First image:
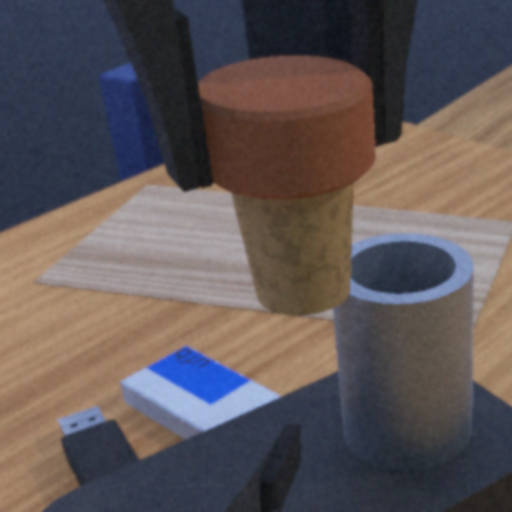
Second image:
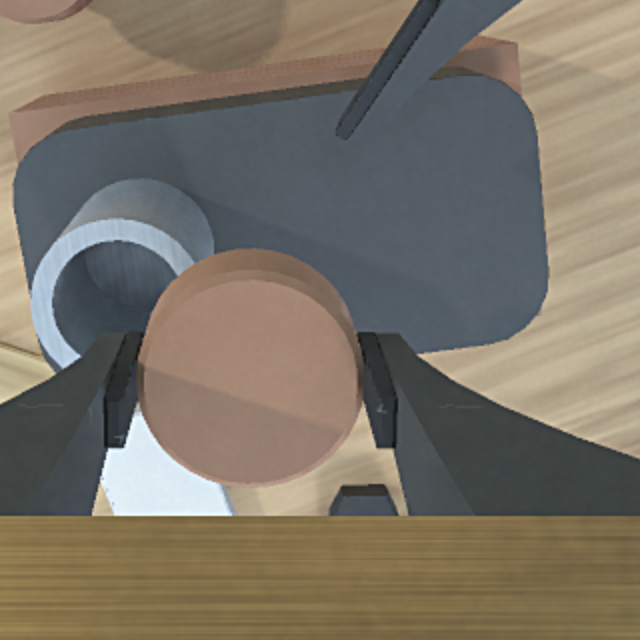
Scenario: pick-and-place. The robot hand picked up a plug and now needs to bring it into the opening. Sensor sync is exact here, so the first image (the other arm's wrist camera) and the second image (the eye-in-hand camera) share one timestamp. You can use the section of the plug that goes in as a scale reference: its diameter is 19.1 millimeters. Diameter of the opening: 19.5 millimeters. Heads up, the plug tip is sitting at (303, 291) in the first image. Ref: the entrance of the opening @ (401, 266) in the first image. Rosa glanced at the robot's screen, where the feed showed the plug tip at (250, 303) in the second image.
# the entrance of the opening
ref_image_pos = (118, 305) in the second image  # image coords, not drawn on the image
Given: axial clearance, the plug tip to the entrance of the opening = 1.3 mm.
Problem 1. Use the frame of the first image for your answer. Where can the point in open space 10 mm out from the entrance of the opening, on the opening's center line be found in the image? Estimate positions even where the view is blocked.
(399, 215)
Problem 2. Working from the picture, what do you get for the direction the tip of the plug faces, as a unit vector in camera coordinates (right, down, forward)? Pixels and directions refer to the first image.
[0.01, 0.82, 0.57]
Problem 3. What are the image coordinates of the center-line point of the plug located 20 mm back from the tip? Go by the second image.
(250, 343)
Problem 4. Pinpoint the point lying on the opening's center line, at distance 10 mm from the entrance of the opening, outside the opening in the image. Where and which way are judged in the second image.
(110, 324)
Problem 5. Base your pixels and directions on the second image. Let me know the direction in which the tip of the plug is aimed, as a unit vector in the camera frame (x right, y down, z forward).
[-0.01, -0.22, 0.97]
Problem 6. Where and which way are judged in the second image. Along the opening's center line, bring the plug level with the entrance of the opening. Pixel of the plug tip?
(250, 300)
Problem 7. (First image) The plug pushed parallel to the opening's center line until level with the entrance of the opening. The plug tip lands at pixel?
(304, 297)
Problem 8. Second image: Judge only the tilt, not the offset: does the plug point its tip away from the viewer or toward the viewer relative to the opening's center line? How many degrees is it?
0 degrees
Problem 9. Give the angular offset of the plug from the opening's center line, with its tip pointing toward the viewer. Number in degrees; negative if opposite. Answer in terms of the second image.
0
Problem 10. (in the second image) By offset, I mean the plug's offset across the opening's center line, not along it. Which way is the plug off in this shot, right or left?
It's off to the right.
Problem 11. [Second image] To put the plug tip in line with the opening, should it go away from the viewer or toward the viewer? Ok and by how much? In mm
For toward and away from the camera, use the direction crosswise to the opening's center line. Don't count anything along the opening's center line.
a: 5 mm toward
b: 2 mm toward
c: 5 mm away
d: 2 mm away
c
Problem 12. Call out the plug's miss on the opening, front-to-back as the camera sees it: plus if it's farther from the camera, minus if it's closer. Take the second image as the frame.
-5 mm
